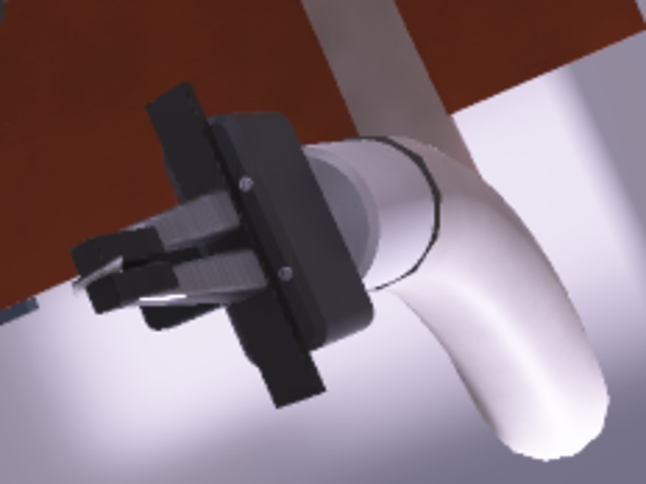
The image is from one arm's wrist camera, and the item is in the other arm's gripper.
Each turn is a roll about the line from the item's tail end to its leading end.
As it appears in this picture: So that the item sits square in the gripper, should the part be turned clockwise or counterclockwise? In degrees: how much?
10° clockwise
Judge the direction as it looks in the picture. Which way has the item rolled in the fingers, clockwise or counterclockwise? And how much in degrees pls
10° counterclockwise
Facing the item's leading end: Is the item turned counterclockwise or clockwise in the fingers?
counterclockwise
